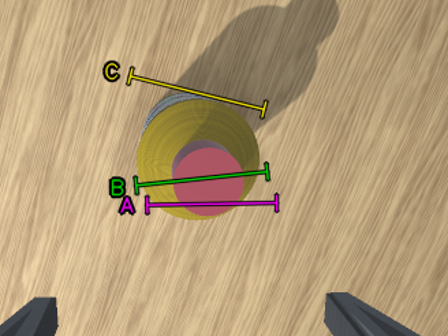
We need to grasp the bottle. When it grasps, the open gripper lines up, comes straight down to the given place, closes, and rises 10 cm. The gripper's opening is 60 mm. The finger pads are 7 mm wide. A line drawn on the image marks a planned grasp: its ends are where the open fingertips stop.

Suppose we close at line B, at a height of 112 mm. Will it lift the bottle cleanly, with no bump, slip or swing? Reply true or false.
true
